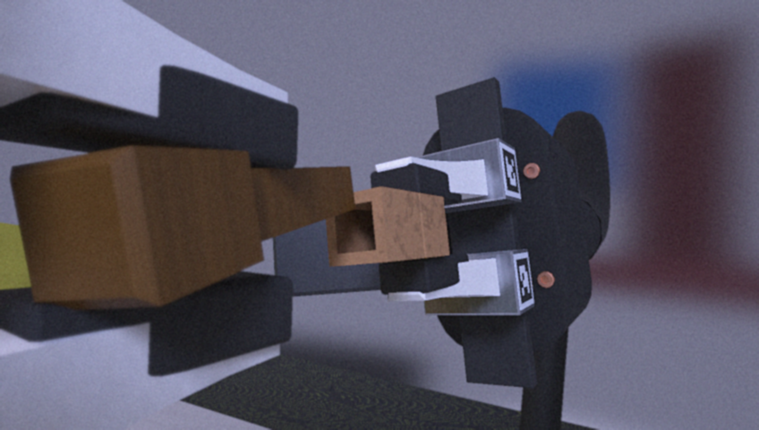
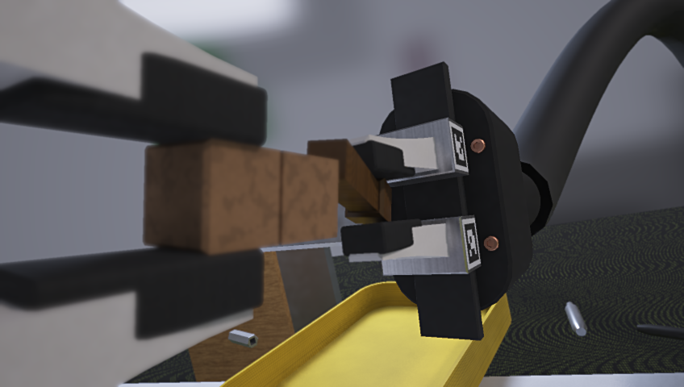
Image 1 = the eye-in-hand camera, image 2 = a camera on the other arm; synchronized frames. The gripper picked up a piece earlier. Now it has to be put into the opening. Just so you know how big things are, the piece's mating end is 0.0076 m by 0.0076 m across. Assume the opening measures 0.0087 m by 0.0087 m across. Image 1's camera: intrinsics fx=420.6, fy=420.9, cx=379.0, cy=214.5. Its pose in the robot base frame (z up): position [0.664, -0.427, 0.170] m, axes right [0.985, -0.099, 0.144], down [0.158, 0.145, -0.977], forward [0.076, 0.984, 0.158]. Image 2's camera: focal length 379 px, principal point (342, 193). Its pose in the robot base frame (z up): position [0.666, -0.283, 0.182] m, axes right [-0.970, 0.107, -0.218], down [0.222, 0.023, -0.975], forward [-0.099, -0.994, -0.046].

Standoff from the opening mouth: 3 mm
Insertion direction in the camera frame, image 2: [-0.55, -0.02, -0.84]
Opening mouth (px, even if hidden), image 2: (307, 198)
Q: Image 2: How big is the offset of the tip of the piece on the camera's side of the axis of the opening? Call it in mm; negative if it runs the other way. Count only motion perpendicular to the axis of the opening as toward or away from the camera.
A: 1
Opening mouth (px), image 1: (354, 228)
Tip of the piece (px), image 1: (333, 189)
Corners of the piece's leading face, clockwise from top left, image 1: (310, 171), (350, 166), (355, 208), (316, 212)
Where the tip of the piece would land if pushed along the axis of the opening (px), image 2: (316, 157)
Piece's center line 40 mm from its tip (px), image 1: (172, 218)
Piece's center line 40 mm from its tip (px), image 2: (368, 201)
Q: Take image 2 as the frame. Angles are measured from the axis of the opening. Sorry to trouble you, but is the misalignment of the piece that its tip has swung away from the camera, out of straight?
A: No
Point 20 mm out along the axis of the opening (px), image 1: (269, 226)
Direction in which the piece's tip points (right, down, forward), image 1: [0.25, -0.12, 0.96]
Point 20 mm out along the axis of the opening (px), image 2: (363, 198)
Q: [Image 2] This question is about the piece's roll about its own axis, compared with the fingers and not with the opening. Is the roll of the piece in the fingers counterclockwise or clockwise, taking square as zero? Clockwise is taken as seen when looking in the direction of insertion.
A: Counterclockwise
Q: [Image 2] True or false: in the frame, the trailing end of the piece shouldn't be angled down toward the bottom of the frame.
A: True
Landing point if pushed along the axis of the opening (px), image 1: (342, 191)
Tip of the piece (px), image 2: (325, 159)
